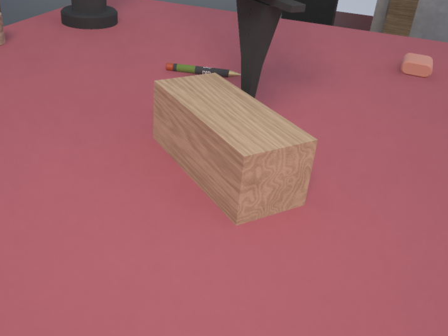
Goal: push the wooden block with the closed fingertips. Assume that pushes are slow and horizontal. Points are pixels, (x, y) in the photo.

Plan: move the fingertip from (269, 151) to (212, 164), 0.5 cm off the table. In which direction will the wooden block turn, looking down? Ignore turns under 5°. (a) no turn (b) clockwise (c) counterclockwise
a
